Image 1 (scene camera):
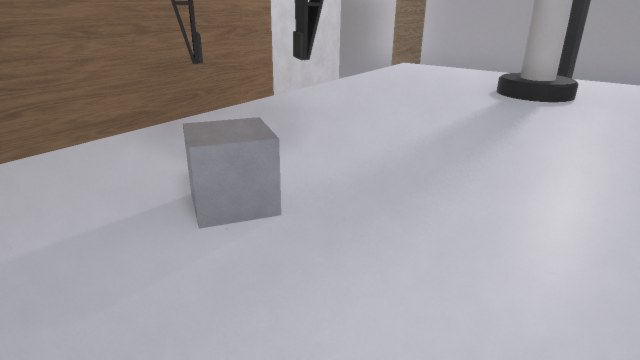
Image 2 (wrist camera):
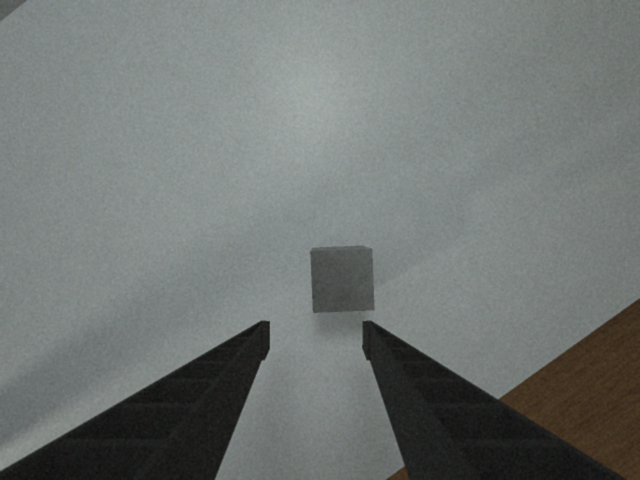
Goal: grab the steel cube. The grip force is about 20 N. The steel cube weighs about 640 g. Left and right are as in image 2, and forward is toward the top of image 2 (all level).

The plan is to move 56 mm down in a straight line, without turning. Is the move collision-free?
No
